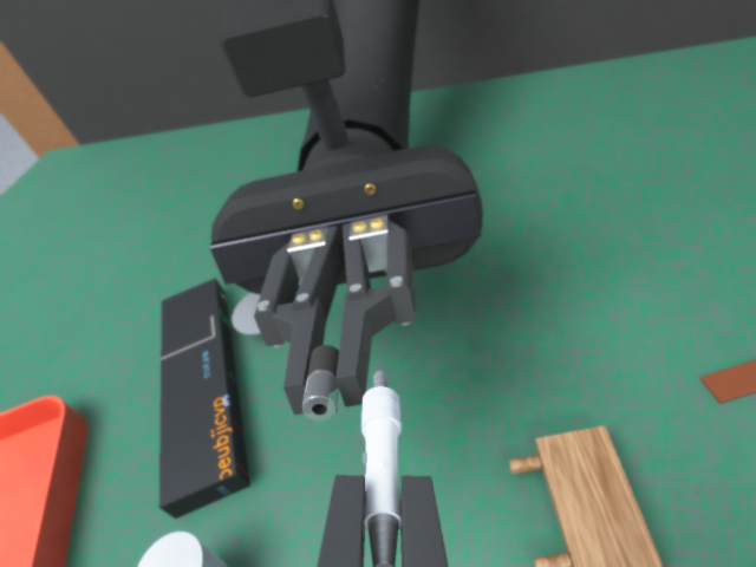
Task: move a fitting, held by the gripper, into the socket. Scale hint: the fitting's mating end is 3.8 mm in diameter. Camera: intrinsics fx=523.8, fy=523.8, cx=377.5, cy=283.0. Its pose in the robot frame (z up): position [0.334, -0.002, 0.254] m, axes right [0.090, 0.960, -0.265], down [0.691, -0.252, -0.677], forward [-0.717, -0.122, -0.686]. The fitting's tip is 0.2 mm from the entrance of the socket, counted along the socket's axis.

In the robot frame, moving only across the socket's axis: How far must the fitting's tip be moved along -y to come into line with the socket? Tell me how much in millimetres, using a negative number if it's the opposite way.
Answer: 20
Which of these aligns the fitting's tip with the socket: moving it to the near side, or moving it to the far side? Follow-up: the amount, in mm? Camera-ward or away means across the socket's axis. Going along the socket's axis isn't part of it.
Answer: 14 mm to the far side
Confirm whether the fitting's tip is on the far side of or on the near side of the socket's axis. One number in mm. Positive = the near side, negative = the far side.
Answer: 14
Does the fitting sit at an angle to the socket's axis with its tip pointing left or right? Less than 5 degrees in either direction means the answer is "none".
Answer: none
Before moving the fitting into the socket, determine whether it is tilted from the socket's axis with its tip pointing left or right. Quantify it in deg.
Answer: 1 degree left
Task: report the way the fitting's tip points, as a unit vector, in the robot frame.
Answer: [-0.97, 0.02, -0.24]
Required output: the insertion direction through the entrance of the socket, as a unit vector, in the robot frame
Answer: [-0.97, 0.03, -0.24]
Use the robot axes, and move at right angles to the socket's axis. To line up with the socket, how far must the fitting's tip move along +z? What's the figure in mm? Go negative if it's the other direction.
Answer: -7
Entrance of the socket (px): (319, 409)
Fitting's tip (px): (380, 374)
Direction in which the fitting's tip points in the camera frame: [-0.01, -0.51, 0.86]
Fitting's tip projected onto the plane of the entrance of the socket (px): (380, 374)
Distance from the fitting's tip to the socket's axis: 22 mm
